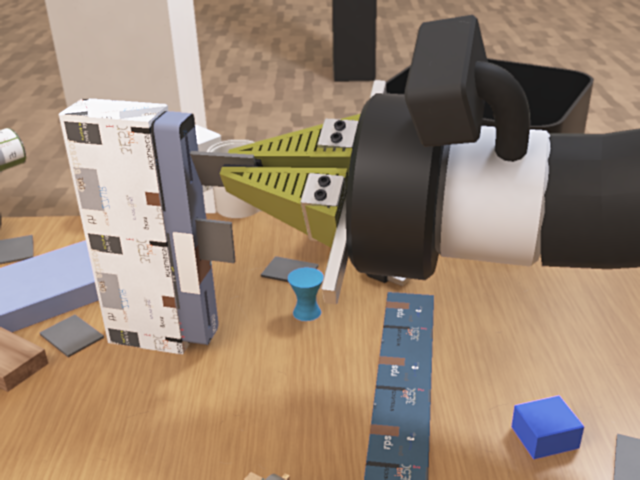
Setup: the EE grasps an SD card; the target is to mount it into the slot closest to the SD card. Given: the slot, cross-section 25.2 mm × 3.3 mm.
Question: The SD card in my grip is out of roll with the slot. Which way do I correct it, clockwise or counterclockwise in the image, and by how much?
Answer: Clockwise, by 24°.

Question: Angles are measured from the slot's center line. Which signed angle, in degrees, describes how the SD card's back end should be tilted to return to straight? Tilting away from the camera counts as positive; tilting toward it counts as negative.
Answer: -2°

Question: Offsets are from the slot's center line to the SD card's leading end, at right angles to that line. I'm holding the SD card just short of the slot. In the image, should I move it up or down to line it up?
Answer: up

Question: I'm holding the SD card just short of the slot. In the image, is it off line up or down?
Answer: down

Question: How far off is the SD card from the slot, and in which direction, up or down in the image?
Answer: 4 mm down

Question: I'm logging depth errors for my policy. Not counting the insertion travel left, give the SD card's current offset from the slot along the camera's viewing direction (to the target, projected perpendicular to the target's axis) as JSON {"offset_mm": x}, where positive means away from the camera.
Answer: {"offset_mm": 5}

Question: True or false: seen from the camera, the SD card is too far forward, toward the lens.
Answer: False

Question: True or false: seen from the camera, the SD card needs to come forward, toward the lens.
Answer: True
